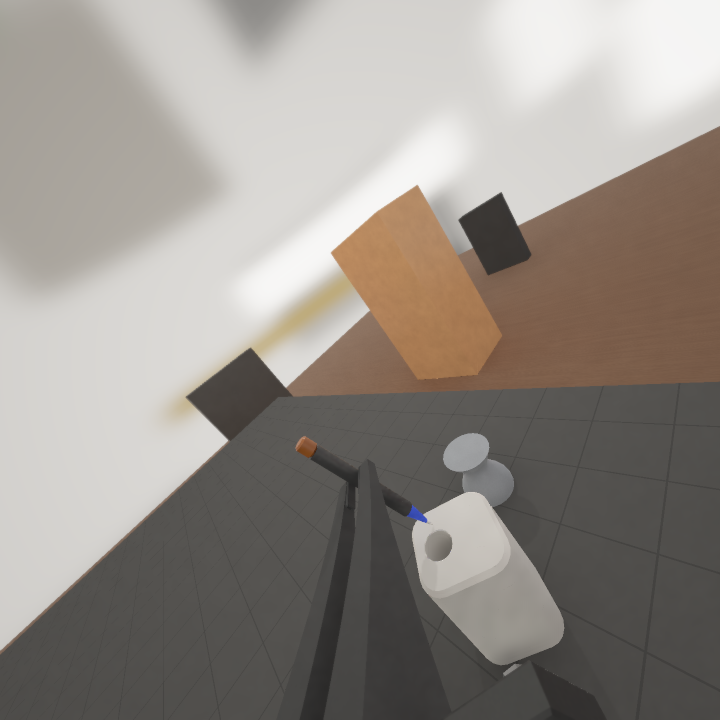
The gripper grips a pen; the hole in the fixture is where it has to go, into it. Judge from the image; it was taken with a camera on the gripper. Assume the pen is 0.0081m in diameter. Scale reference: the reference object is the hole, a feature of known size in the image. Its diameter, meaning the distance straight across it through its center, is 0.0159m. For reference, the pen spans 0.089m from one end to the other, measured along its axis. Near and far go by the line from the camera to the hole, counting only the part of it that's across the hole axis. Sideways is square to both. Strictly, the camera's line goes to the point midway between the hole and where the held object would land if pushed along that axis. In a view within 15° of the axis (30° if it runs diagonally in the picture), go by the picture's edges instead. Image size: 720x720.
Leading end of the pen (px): (432, 524)
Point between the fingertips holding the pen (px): (357, 474)
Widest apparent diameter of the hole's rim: 32 px
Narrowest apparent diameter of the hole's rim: 26 px
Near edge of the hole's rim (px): (446, 556)
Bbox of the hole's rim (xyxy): [424, 530, 451, 560]
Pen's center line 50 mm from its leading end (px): (361, 480)
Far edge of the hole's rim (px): (429, 534)
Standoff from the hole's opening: 1 mm
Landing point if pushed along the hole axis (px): (433, 525)
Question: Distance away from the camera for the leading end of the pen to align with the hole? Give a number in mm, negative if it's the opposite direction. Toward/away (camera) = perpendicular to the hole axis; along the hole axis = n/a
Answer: -11
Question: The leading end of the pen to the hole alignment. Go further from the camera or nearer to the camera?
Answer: Nearer
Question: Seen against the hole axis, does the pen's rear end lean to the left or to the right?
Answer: Left
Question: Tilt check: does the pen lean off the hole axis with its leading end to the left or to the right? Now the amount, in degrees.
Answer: Right, 16 degrees
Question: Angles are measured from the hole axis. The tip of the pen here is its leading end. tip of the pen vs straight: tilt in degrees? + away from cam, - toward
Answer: -7°
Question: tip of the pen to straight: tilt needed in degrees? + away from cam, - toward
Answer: +7°
